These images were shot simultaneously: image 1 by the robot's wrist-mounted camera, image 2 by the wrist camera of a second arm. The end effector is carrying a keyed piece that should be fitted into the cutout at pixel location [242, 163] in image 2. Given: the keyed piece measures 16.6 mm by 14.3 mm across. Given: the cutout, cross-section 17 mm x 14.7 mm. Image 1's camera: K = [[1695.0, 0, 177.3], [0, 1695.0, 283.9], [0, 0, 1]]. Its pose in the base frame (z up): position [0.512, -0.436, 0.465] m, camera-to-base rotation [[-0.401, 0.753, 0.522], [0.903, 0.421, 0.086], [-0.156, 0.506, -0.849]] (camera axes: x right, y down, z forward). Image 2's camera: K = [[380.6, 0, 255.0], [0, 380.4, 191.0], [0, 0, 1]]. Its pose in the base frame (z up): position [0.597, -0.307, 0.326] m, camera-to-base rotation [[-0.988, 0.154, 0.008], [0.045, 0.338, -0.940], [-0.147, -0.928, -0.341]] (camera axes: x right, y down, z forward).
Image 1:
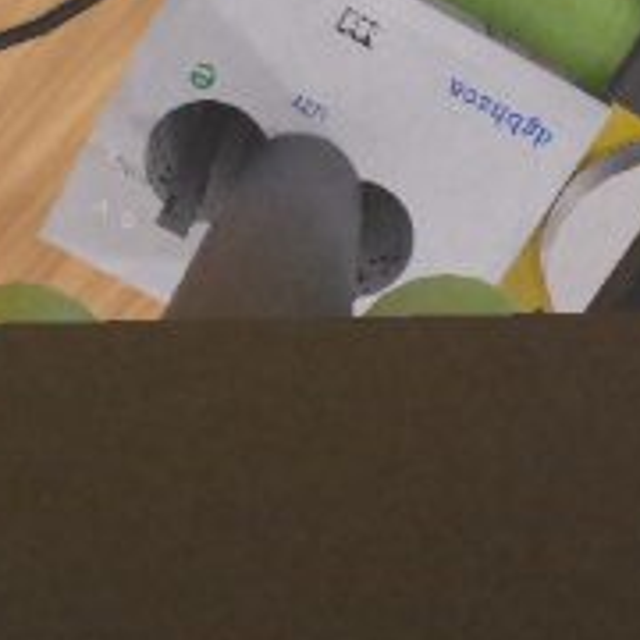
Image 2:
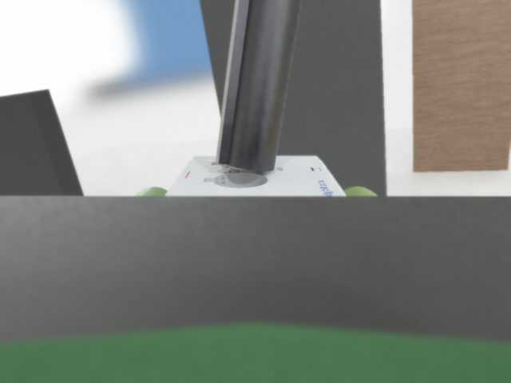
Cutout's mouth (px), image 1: (208, 162)
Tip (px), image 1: (297, 195)
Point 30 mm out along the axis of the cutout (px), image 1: (174, 257)
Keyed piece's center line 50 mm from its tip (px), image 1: (268, 296)
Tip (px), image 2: (249, 165)
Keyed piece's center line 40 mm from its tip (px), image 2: (271, 14)
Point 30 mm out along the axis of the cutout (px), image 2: (241, 61)
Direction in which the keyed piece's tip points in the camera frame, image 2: [-0.15, 0.96, 0.24]
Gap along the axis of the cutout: 2.0 mm
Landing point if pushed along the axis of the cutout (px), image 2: (249, 172)
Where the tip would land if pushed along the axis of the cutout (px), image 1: (298, 190)

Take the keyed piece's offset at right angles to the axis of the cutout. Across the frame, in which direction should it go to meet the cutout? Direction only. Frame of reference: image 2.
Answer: left

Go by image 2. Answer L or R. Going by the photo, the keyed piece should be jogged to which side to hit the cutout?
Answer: L

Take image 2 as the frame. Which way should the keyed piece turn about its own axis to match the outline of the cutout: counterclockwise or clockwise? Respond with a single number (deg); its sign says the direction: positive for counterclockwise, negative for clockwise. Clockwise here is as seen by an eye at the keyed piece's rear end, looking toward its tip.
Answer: -17.5

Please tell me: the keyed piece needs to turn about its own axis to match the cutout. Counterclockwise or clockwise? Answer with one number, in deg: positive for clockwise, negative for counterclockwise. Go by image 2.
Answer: 17.5

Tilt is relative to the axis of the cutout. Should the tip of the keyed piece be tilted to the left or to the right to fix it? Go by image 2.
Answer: The tip should be tilted to the right.

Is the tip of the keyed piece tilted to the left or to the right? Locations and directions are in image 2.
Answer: The tip is tilted to the left.

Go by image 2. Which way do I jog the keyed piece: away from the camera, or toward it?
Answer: away

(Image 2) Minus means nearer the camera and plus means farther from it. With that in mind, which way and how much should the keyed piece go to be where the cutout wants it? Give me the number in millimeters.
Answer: +10.5 mm

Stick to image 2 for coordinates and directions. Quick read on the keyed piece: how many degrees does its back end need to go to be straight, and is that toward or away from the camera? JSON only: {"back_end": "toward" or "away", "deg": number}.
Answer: {"back_end": "toward", "deg": 3.8}

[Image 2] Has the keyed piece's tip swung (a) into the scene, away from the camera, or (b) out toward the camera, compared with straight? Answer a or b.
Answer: b

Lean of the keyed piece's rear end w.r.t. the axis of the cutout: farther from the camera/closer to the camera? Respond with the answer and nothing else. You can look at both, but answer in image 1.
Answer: Closer

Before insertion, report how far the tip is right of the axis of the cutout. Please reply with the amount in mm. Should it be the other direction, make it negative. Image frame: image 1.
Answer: 10.7
